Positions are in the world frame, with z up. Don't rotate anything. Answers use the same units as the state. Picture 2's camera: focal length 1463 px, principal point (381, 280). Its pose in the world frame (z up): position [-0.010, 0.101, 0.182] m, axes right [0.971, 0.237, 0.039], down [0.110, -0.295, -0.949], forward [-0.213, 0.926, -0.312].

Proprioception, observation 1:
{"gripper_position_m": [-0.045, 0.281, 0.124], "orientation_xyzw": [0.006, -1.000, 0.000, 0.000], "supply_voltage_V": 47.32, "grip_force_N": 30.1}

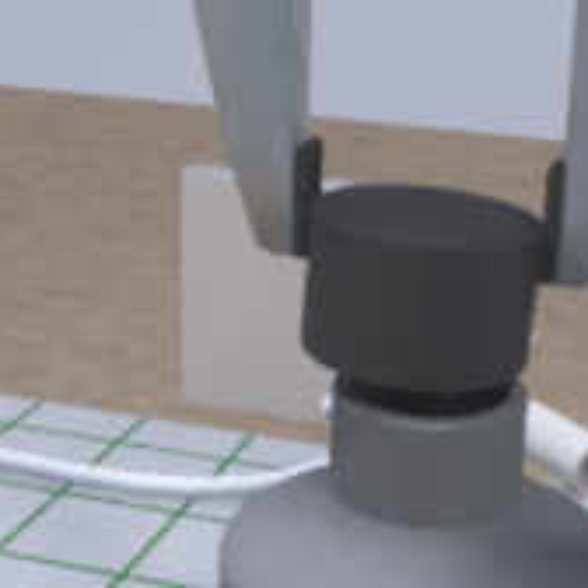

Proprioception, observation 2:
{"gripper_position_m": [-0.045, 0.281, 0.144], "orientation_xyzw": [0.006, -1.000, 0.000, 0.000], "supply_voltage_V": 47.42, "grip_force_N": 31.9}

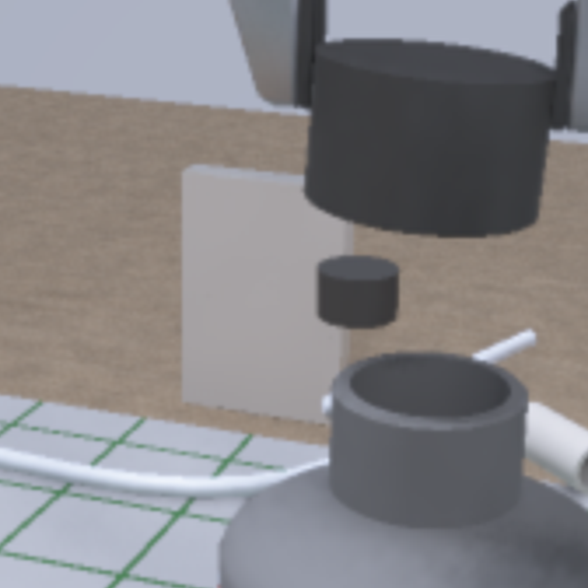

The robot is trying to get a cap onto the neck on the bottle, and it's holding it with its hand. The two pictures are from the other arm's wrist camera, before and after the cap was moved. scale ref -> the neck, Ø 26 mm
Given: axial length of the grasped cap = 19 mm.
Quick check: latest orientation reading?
[0.006, -1.000, 0.000, 0.000]
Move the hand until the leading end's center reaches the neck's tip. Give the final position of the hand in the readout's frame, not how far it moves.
[-0.042, 0.279, 0.120]
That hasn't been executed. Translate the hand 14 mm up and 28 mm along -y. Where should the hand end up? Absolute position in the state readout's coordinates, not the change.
[-0.045, 0.253, 0.158]
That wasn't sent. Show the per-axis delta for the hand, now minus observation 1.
[0.000, 0.000, 0.020]
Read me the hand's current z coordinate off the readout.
0.144
